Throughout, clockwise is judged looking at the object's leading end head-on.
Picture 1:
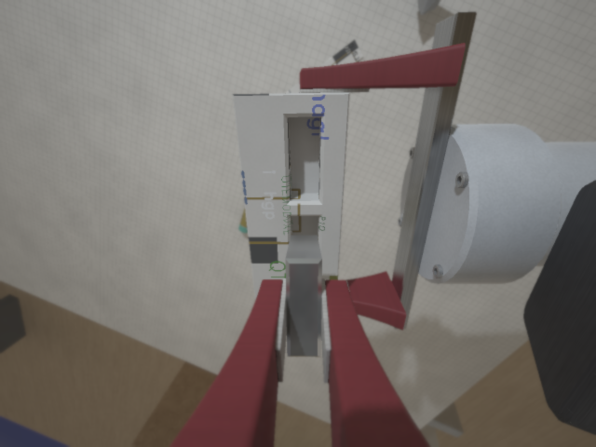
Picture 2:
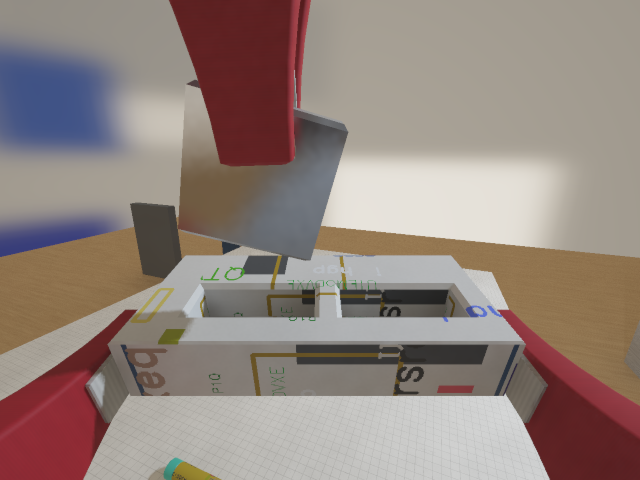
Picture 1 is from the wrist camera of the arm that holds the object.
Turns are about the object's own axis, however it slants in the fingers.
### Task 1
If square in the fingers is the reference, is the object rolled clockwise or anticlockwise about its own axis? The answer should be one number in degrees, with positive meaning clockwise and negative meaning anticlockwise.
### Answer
0
